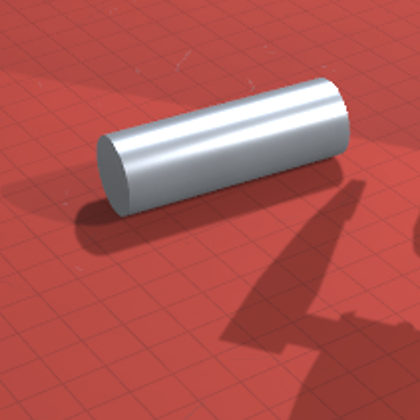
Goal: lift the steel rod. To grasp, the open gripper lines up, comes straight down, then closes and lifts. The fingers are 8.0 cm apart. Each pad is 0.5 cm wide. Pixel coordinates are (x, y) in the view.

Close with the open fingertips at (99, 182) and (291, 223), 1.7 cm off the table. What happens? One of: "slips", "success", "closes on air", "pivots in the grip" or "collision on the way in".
slips
